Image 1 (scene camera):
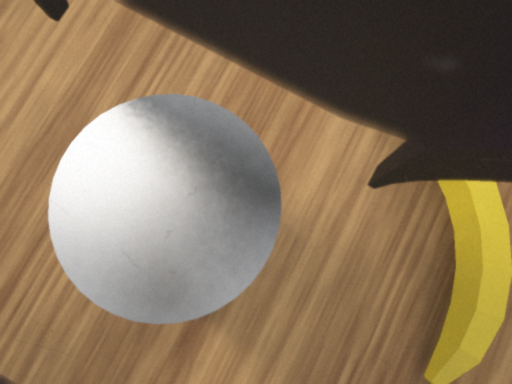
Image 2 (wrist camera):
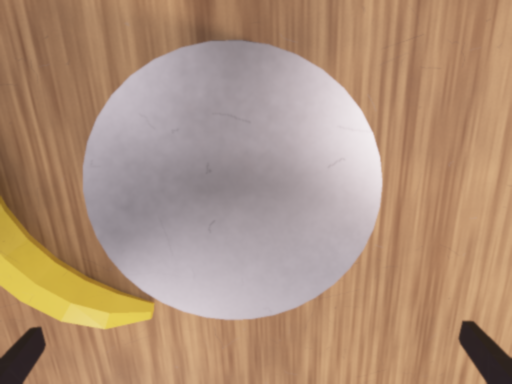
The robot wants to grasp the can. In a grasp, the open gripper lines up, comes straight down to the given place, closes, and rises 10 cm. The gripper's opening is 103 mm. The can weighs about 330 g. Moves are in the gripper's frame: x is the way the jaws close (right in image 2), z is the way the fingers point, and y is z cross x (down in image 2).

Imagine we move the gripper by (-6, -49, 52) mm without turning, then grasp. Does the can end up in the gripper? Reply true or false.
true

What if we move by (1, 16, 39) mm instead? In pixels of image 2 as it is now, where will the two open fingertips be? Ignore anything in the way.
(111, 293) and (399, 289)

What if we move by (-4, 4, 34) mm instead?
(86, 274) and (395, 269)
